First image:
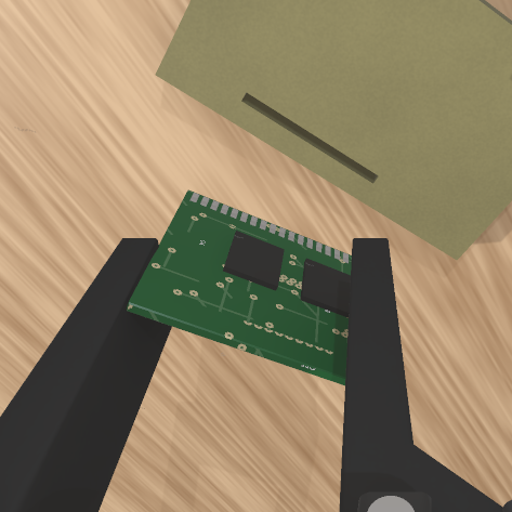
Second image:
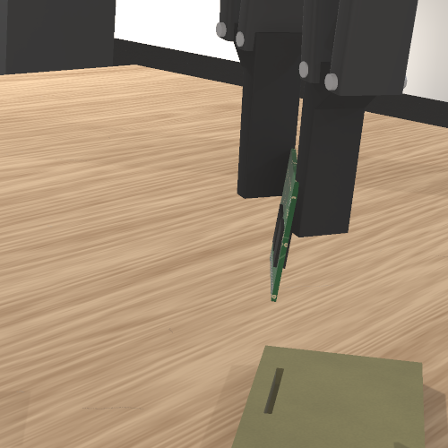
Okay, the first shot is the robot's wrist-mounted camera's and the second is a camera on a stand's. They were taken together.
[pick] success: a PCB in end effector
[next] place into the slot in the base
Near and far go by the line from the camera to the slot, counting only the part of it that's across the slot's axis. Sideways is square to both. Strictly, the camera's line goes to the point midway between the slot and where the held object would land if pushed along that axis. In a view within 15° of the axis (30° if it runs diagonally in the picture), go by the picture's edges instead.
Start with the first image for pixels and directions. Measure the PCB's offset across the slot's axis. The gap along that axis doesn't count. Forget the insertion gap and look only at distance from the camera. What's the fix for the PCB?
Move it toward the camera.
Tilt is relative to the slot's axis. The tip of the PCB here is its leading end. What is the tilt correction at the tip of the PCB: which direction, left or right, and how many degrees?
Right, 4°
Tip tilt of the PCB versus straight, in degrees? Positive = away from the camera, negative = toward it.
+5°
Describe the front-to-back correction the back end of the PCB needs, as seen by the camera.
Leaning away from the camera
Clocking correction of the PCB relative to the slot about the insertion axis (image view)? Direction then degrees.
CW 7 deg
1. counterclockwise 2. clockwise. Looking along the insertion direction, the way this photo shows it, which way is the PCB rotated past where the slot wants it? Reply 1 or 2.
1
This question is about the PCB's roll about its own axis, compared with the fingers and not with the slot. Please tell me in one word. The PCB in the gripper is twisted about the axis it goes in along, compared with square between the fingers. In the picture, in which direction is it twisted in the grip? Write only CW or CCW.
CW
